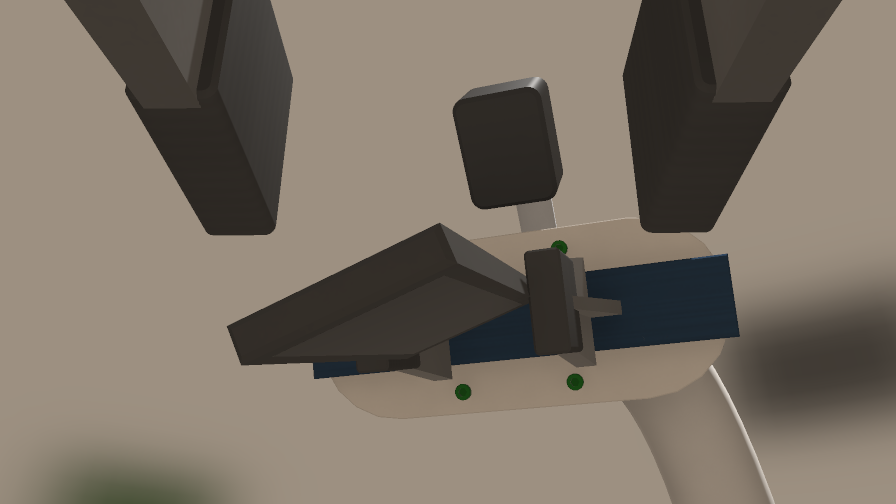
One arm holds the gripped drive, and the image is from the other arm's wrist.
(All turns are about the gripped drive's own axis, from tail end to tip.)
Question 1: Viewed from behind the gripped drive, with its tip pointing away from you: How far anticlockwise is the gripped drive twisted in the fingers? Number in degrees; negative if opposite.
-17.9

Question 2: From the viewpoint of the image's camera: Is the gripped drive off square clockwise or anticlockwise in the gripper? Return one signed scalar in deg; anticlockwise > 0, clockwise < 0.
17.9
